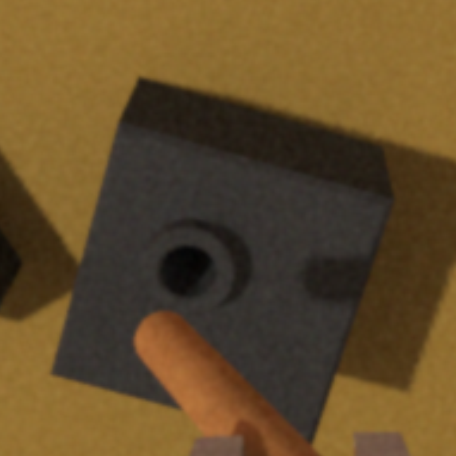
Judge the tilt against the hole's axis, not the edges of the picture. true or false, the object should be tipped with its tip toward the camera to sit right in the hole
true

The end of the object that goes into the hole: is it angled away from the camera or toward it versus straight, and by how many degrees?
Away from the camera, 10°

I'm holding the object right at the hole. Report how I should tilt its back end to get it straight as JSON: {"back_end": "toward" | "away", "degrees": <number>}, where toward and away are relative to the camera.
{"back_end": "away", "degrees": 10}

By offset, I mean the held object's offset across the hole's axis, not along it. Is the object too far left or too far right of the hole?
left

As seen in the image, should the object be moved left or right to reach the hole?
Right

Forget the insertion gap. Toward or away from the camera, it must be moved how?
Away from the camera

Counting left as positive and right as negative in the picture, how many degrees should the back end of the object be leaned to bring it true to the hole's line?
18°
